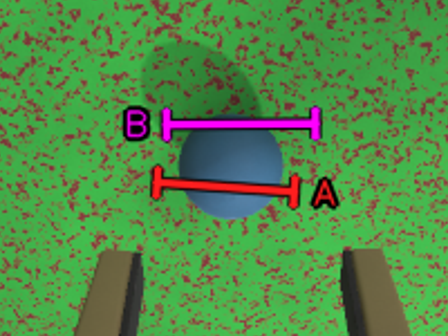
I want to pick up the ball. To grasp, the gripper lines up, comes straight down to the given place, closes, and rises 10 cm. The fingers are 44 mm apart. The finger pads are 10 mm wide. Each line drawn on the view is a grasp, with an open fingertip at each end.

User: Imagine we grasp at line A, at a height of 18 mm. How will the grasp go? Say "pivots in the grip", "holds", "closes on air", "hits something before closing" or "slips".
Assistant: holds
